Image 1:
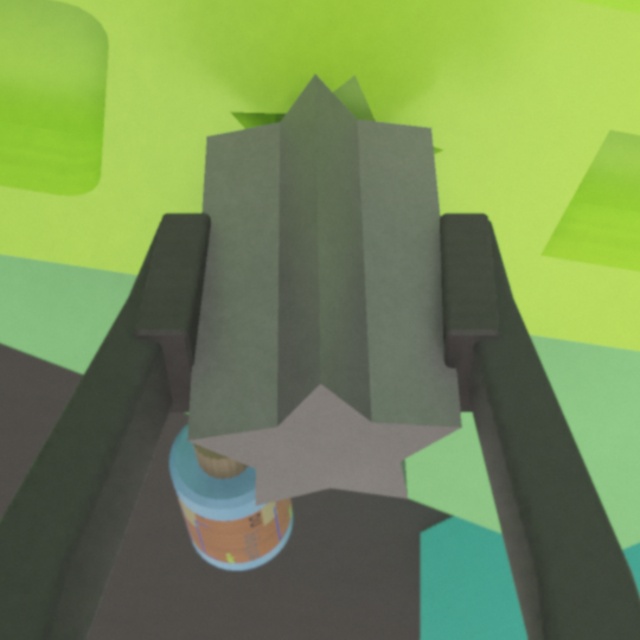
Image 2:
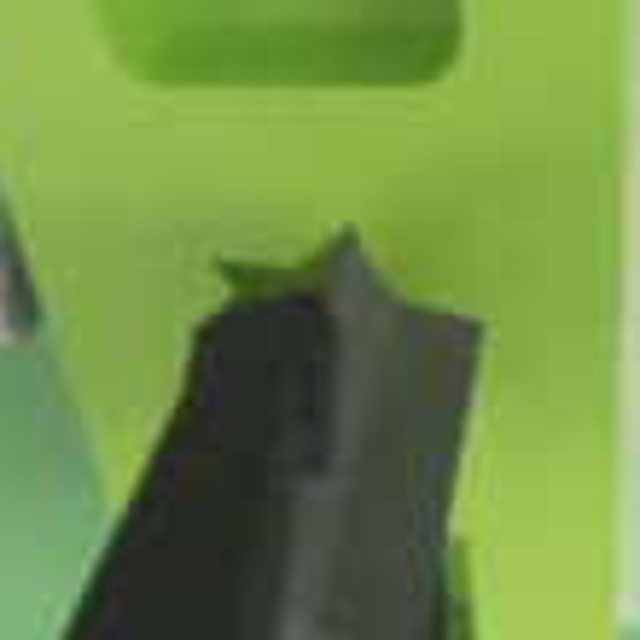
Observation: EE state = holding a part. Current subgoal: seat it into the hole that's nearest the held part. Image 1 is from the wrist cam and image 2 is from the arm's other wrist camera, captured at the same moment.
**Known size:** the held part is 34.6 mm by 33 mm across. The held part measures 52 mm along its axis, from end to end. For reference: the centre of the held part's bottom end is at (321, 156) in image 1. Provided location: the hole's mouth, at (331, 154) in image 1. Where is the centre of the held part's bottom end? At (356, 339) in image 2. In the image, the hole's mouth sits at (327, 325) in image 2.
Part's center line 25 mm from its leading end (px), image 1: (323, 286)
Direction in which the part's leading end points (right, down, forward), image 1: [-0.05, -0.79, 0.62]
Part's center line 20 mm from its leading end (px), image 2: (326, 451)
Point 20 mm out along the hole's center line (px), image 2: (295, 422)
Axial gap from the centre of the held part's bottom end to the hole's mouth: 6.0 mm
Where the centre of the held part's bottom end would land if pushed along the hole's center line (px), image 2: (365, 312)
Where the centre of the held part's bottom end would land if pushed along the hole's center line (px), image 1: (323, 128)
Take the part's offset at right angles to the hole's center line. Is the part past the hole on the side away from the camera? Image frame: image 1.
No
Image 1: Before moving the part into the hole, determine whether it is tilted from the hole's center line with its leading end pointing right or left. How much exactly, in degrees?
4 deg left
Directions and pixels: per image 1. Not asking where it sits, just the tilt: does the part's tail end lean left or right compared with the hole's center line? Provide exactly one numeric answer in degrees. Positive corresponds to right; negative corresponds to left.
4
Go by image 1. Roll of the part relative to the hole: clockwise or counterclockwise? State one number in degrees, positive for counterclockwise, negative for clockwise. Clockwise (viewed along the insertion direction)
13
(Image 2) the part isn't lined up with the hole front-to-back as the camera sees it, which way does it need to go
back, away from the camera
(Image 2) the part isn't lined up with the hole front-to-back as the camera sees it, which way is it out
forward, toward the camera
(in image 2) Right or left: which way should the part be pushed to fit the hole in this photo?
It should be pushed to the left.
